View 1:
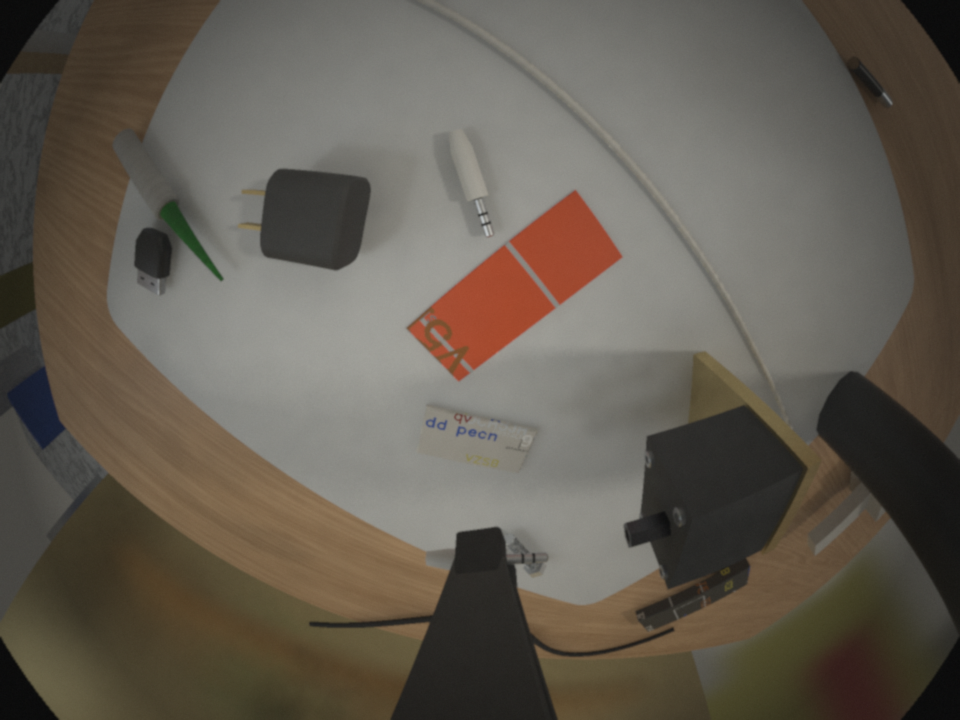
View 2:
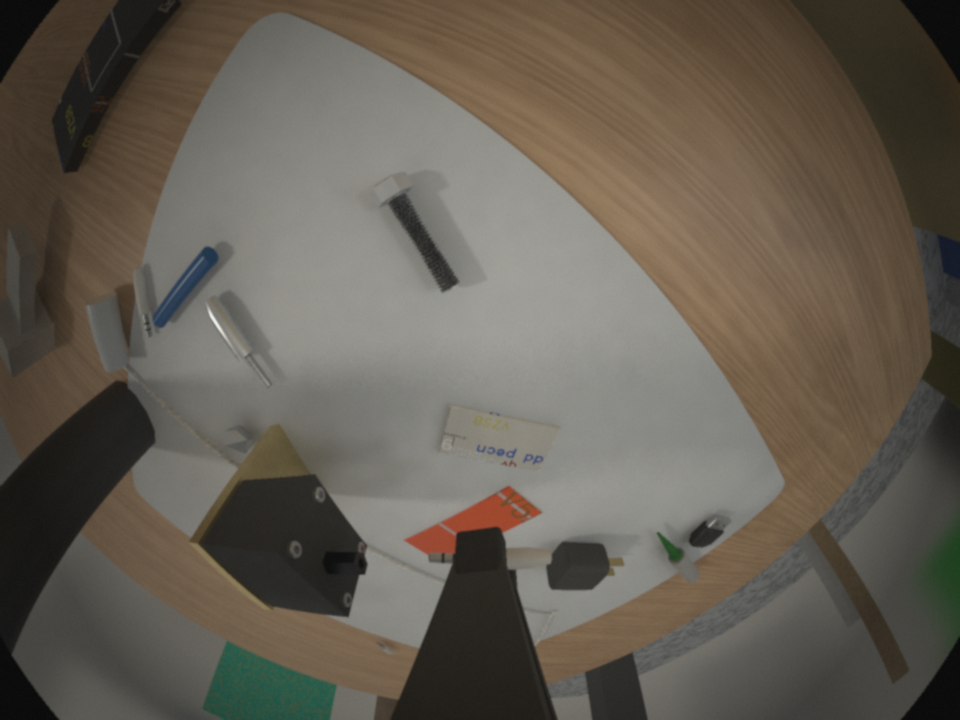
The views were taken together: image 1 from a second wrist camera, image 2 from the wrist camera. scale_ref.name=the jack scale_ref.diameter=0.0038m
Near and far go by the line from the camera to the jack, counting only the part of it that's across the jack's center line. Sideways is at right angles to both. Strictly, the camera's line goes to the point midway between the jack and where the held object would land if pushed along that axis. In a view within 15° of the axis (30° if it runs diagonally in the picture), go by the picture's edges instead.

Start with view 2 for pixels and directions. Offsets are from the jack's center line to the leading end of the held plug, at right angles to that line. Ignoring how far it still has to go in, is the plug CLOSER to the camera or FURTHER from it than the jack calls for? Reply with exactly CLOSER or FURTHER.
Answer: CLOSER
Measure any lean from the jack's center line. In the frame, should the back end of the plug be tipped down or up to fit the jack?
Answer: up
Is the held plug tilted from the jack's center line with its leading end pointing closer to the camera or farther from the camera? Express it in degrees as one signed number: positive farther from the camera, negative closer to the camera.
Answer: -11
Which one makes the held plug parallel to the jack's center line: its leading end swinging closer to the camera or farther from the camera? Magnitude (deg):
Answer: Farther, 11 degrees
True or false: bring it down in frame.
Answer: True
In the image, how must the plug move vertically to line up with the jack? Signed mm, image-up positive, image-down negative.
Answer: -1.2 mm
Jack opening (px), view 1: (627, 535)
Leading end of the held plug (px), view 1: (547, 557)
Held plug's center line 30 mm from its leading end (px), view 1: (454, 559)
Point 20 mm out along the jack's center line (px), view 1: (566, 550)
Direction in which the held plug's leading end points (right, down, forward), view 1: [1.00, -0.01, -0.01]
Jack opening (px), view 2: (361, 563)
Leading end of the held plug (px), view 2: (428, 557)
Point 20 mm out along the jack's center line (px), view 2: (412, 562)
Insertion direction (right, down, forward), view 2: [-0.97, 0.22, 0.11]
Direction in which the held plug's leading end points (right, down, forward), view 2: [-1.00, 0.01, 0.01]
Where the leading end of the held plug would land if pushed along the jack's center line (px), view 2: (358, 560)
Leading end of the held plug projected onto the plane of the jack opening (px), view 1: (626, 538)
